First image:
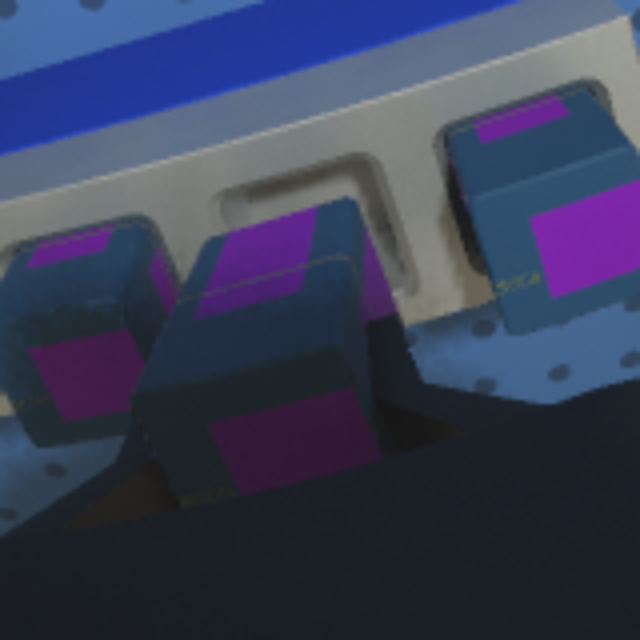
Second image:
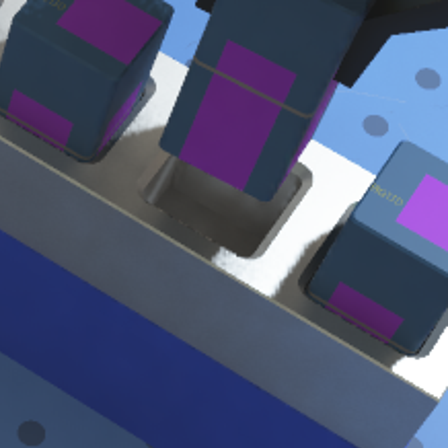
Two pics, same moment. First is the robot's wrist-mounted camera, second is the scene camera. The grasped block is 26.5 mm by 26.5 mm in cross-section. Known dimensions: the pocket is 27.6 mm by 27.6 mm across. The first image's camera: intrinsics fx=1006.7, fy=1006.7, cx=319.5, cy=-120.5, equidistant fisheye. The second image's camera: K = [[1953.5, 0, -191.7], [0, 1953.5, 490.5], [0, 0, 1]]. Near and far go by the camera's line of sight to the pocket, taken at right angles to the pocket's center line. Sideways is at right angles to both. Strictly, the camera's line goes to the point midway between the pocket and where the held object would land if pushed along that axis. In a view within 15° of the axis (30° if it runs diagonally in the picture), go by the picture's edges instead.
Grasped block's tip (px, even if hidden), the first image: (304, 287)
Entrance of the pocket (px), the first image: (315, 249)
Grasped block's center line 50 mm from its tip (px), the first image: (271, 455)
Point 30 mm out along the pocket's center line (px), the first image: (315, 341)
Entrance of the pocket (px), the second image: (225, 182)
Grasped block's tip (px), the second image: (235, 141)
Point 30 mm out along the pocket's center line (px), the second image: (268, 93)
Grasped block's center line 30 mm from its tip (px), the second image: (283, 35)
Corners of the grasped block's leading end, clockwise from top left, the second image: (206, 82), (310, 135), (265, 203), (158, 147)
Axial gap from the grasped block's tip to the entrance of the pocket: 12.8 mm
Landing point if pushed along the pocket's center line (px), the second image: (218, 178)
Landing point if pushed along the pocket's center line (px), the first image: (304, 251)
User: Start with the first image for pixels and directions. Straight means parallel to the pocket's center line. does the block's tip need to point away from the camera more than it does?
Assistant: no
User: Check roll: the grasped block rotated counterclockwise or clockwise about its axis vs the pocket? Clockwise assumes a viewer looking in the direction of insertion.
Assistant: Counterclockwise
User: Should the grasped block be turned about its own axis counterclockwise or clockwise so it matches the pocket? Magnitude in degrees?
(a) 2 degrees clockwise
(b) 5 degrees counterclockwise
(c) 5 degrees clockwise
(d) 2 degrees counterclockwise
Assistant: a
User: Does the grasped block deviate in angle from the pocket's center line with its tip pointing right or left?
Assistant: Right
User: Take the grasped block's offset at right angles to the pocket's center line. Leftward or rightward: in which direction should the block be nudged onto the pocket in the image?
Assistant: Rightward
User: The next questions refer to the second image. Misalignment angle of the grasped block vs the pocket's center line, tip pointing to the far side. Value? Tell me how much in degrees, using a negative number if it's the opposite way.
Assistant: -7
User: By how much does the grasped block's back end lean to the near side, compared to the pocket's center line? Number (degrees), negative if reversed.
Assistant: -7
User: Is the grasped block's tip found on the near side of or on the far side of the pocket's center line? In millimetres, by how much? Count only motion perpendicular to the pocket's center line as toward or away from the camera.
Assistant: Far side, 0.3 mm
